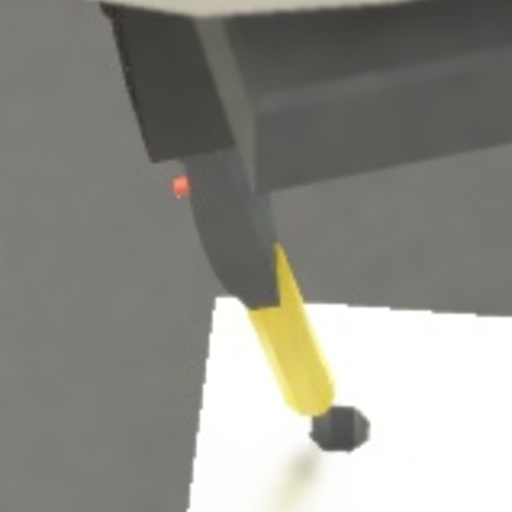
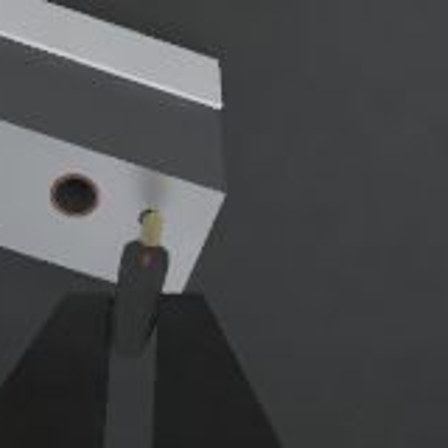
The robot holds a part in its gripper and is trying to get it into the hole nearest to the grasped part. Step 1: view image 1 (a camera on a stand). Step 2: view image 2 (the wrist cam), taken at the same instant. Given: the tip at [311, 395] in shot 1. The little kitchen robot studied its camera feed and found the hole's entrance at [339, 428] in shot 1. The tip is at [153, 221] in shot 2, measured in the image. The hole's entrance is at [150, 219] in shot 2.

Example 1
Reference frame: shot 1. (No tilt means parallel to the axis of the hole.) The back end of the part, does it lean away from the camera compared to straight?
No
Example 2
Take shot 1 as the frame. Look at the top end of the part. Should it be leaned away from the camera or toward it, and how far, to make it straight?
Away from the camera, 6 degrees
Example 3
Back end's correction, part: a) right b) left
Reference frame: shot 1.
a
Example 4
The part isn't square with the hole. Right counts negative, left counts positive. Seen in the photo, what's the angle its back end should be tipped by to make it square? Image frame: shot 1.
-13°
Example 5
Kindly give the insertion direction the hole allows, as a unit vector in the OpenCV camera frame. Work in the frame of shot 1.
[0.00, 0.66, 0.75]
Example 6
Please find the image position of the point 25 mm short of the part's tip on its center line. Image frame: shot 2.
[143, 270]
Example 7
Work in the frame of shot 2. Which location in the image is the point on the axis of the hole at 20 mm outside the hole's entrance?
[146, 284]
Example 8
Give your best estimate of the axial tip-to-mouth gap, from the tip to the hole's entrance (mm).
4
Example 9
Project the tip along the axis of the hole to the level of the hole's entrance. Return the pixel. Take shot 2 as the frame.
[153, 210]
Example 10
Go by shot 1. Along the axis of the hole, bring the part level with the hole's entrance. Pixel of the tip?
[310, 426]
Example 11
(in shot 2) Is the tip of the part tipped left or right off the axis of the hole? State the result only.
Right
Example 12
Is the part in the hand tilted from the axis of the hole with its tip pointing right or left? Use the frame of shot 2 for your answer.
Right
